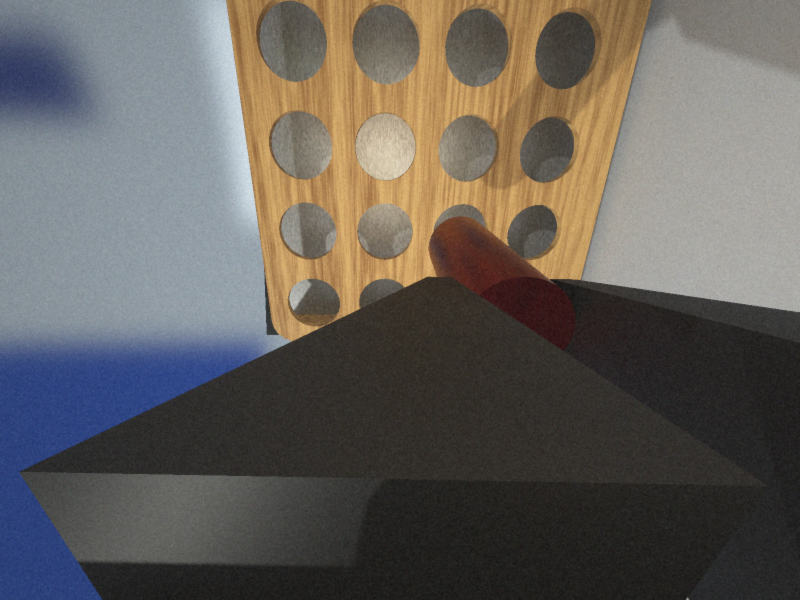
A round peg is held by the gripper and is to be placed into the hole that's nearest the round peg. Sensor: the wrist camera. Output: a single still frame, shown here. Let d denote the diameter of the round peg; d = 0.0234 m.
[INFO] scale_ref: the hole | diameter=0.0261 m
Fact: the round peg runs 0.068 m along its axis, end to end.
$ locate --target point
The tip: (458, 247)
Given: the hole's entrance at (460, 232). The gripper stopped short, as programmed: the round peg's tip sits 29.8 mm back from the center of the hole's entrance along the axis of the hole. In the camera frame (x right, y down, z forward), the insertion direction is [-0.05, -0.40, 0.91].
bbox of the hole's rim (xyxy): [433, 204, 487, 259]
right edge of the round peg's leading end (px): (488, 247)
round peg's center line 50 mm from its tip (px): (492, 296)
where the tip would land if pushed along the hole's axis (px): (443, 232)
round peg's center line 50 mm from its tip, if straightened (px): (504, 292)
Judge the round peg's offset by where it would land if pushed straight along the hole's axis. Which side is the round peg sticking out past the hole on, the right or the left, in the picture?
left
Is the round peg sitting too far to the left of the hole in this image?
Yes
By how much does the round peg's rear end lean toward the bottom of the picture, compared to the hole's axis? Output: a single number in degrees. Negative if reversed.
1.3
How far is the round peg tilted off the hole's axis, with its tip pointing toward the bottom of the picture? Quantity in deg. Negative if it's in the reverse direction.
-1.3
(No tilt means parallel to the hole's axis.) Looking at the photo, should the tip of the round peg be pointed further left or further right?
It should be pointed further left.
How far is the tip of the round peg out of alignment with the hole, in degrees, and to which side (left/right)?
3.3 degrees, right
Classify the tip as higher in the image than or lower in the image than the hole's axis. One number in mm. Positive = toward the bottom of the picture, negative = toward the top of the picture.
-0.2
